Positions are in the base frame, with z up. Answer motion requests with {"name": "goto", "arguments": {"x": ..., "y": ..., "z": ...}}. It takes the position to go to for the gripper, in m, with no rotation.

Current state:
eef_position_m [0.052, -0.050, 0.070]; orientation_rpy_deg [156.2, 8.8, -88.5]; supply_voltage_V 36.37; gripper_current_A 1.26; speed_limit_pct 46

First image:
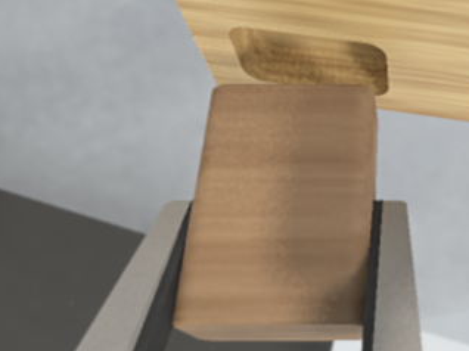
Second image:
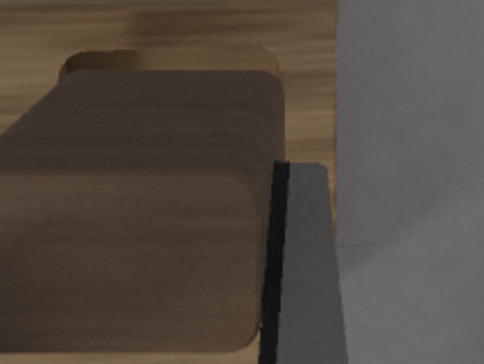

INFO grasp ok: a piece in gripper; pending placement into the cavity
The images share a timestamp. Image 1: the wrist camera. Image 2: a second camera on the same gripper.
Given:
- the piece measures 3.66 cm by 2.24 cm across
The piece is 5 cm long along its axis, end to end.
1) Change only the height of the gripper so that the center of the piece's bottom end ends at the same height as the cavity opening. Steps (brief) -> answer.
Now at [0.052, -0.050, 0.070]
Move by [0.000, 0.000, -0.012]
x: 0.052 + 0.000 = 0.052
y: -0.050 + 0.000 = -0.050
z: 0.070 - 0.012 = 0.058
Answer: {"name": "goto", "arguments": {"x": 0.052, "y": -0.050, "z": 0.058}}

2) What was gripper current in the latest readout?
1.26 A

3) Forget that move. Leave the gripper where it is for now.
{"name": "goto", "arguments": {"x": 0.052, "y": -0.050, "z": 0.070}}
